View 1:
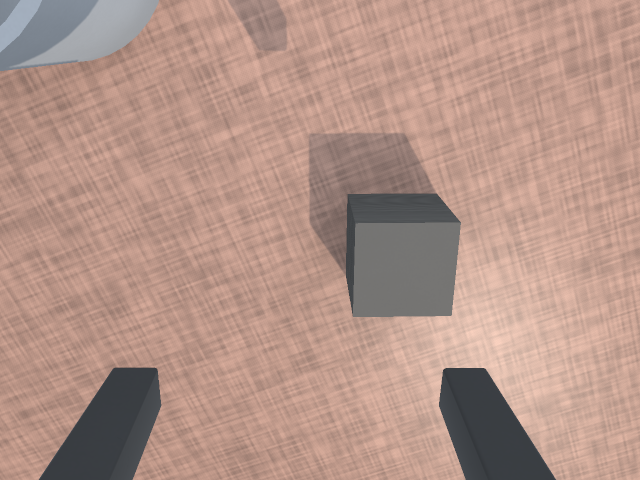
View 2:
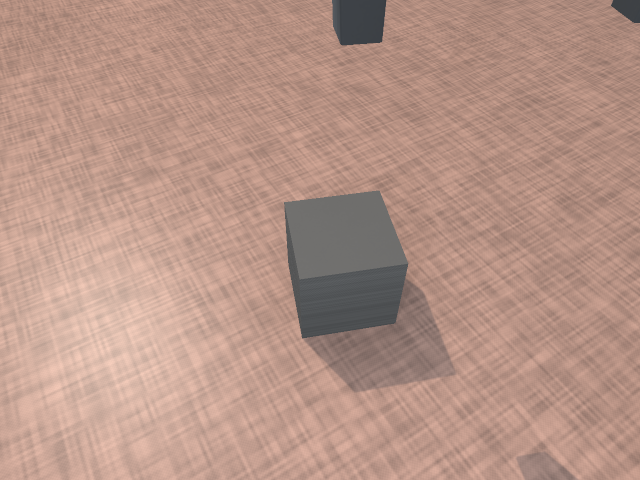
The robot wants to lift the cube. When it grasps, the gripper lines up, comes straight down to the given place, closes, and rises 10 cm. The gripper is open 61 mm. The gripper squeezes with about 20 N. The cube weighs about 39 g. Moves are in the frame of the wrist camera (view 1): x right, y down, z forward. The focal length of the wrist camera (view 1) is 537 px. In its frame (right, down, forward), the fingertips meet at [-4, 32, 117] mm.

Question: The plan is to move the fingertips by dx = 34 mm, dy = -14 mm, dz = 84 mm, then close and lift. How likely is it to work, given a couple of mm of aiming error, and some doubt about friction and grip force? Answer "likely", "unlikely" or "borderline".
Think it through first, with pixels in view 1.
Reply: Open fingertips: [317, 287] and [479, 288]
Their height above the table: 22 mm
Way in: clear.
The fingers overlap it by 13 mm from their tips.
Width at the pads: 34 mm
Once gripped, the pads press on it head-on.
Weight: about 39 g
Center of mass: [397, 252], 14 mm horizontally from the middle of where it's gripped
The pads can hold that.
Answer: likely

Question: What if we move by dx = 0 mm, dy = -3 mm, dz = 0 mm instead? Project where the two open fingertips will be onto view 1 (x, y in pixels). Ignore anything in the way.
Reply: [159, 372] and [440, 372]

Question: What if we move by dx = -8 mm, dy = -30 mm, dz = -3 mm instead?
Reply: [116, 250] and [406, 253]

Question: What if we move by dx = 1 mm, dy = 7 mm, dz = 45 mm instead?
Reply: [208, 371] and [410, 371]

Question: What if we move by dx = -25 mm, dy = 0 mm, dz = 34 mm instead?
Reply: [106, 354] and [325, 355]
